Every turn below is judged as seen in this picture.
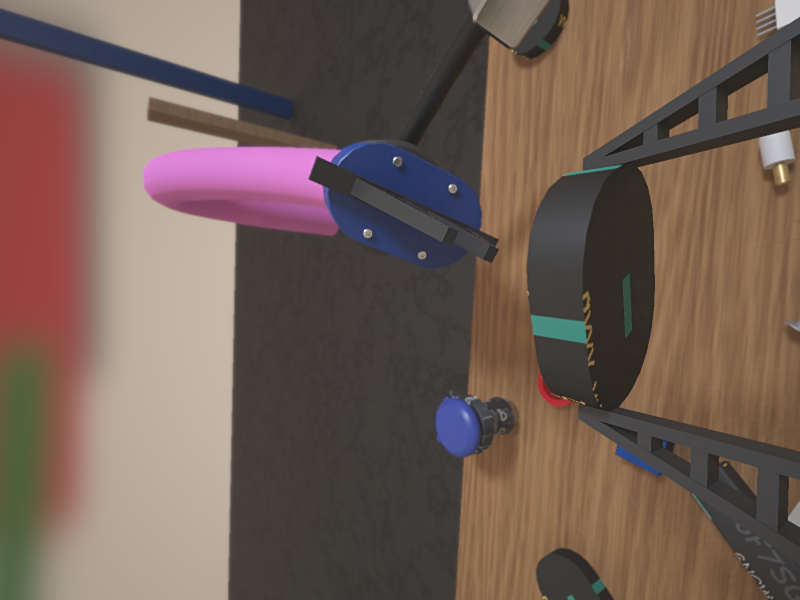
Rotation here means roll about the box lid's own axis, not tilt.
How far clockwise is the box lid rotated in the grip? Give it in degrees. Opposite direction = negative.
-24
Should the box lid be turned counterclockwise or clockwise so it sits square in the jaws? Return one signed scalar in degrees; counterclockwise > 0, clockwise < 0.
-24
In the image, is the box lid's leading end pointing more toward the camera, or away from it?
Away
